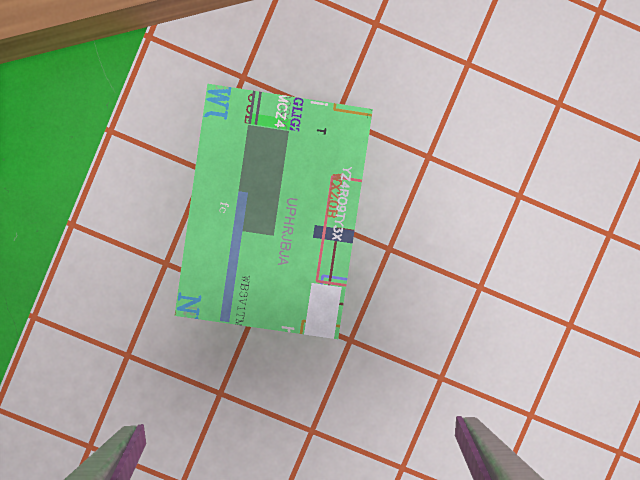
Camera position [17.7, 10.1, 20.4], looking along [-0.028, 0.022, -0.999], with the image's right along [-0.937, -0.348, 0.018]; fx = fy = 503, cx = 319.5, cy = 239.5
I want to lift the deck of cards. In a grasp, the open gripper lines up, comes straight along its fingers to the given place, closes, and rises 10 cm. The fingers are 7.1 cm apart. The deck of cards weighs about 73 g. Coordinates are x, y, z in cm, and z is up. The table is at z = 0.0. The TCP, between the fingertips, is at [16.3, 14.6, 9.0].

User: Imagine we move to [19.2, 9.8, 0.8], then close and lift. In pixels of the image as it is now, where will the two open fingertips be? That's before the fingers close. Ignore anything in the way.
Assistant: [186, 206] and [369, 203]

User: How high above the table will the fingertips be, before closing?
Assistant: 0.8 cm

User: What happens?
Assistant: It's held firmly, and lifts cleanly.
